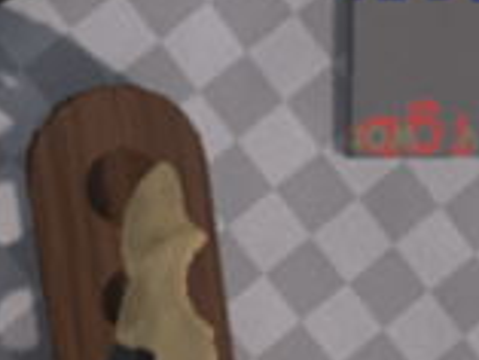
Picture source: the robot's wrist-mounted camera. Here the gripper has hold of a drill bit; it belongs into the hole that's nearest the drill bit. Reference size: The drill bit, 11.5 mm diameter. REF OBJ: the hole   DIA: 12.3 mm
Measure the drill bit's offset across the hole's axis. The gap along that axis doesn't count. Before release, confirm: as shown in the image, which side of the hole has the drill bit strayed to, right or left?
Right

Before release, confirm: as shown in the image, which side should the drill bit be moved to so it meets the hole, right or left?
Left

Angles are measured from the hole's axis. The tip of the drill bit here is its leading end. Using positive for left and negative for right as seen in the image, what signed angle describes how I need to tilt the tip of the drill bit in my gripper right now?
6°

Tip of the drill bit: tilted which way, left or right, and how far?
6° to the right

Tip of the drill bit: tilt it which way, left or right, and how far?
6° to the left

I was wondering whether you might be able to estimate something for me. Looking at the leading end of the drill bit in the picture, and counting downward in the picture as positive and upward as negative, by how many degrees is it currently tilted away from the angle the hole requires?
-19°
